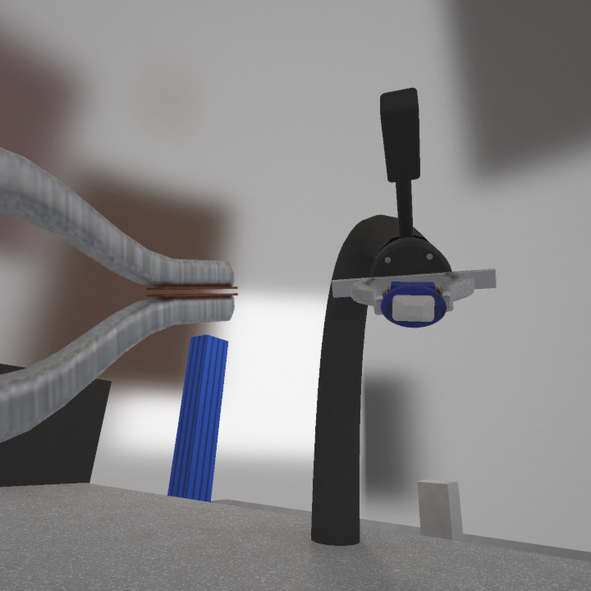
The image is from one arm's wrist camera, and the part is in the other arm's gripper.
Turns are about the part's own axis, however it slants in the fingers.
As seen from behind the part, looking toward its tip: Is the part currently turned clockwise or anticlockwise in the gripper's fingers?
anticlockwise
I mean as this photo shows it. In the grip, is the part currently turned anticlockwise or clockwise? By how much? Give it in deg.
5° clockwise
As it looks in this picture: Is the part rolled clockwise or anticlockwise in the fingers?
clockwise
